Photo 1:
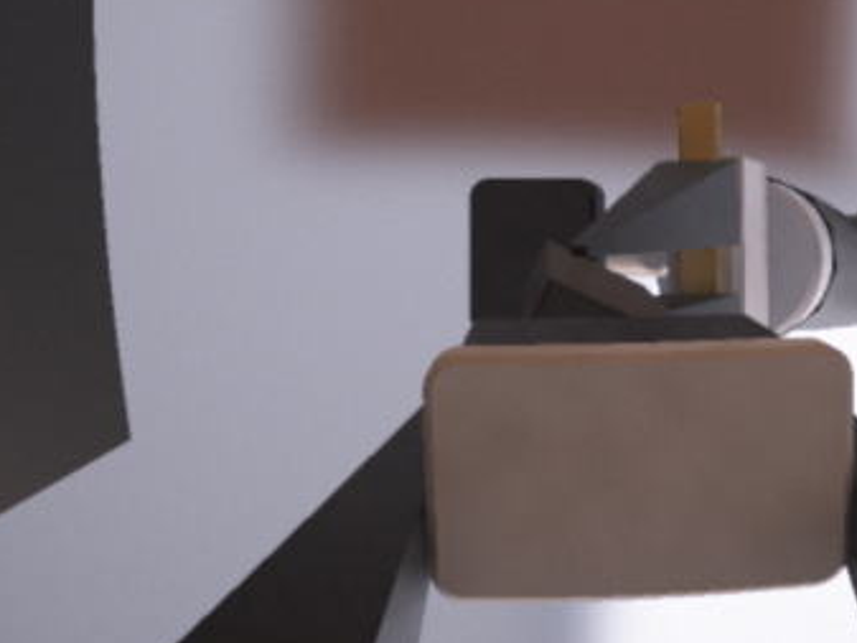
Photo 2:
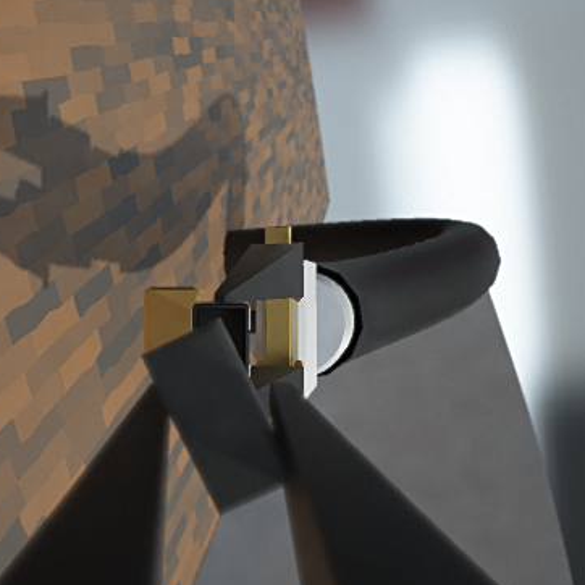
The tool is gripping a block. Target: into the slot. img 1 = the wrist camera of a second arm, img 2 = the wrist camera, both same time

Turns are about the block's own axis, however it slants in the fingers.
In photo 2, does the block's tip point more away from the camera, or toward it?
Away

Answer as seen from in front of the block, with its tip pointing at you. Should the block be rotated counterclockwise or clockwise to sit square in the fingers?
Counterclockwise

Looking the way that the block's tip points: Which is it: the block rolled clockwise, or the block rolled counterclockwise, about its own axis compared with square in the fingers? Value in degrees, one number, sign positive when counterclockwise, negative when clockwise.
25.8
